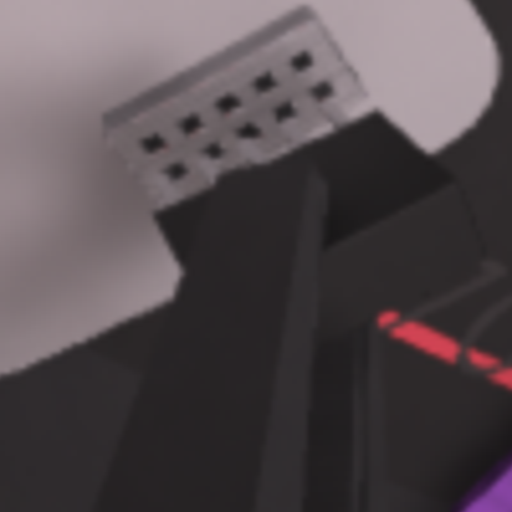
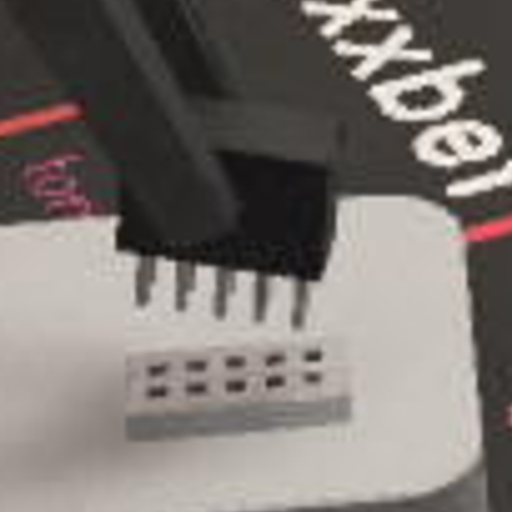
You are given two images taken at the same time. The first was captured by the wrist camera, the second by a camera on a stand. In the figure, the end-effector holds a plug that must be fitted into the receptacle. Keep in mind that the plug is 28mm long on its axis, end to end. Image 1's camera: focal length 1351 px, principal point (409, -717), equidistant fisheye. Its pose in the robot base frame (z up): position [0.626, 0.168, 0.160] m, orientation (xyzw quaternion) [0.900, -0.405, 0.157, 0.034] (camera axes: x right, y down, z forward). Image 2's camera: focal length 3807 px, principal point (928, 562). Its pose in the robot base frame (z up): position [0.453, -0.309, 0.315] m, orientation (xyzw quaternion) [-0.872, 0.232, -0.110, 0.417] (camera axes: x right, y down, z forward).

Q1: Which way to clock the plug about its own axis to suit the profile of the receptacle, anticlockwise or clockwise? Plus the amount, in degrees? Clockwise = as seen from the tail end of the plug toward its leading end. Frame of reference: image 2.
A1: anticlockwise, 11°
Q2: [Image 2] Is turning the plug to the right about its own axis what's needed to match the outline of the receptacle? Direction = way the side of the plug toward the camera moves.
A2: yes
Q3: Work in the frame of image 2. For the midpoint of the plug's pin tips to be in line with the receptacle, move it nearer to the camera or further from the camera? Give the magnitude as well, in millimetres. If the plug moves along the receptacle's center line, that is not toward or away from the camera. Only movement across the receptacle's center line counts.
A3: nearer, 0.9 mm
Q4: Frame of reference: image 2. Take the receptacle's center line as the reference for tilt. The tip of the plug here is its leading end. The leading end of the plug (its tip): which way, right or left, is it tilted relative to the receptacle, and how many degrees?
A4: Left, 9°
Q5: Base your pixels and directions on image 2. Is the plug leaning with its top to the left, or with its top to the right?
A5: Top to the right
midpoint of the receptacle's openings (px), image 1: (239, 119)
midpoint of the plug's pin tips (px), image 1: (252, 161)
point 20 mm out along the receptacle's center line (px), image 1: (277, 209)
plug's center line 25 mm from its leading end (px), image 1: (343, 270)
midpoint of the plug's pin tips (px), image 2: (224, 303)
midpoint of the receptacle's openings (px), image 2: (235, 373)
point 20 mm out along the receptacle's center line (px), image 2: (217, 247)
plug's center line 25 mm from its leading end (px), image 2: (232, 142)
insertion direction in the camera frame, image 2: [0.00, 0.78, 0.63]
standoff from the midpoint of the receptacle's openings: 10.6 mm
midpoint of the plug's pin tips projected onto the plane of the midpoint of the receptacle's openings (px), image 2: (233, 369)
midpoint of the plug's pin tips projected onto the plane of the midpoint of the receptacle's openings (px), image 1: (233, 115)
